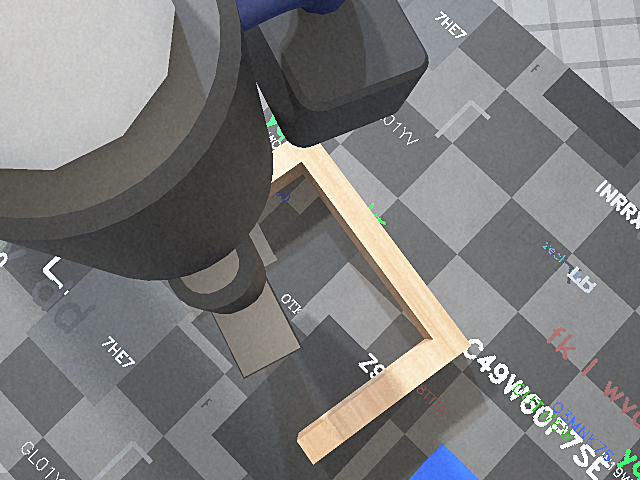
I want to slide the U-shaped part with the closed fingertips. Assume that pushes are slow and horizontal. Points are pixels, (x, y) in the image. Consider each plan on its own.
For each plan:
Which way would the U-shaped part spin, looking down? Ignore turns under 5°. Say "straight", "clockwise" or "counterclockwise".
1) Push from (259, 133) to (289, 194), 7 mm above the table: straight
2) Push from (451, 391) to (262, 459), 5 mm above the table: clockwise
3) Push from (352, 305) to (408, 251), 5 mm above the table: counterclockwise
